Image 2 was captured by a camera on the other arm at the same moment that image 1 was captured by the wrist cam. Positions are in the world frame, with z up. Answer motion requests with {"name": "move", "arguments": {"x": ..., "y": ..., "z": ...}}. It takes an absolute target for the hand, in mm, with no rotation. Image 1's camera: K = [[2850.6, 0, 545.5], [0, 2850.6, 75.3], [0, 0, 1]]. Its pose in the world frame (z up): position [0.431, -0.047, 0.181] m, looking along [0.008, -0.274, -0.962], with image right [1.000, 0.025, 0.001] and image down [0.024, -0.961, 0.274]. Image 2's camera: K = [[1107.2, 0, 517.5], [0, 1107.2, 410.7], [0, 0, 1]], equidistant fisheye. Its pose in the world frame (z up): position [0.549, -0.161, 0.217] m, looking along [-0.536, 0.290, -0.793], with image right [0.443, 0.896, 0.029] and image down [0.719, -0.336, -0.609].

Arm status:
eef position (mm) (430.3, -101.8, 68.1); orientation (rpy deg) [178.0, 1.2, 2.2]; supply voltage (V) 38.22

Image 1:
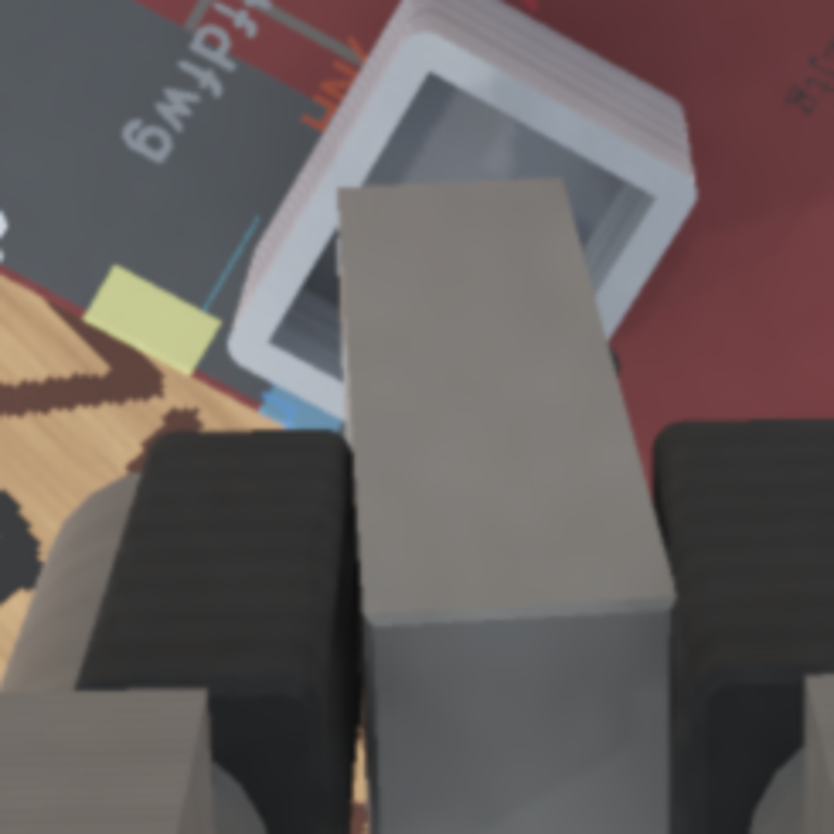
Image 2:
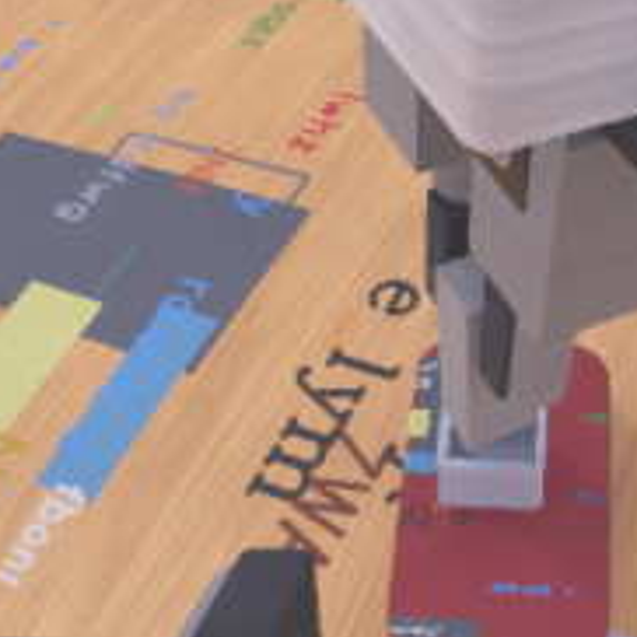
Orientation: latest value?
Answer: [178.0, 1.2, 2.2]
